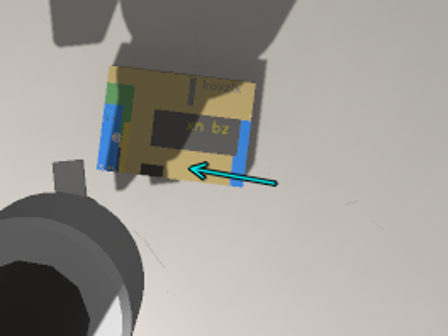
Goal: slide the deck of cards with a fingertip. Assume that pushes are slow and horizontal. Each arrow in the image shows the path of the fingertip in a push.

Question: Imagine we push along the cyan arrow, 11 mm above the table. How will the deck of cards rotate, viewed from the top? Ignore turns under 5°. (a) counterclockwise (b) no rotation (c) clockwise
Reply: c

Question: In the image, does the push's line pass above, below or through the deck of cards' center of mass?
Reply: Below it

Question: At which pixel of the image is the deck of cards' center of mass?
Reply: [176, 125]

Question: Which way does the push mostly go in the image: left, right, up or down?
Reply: left
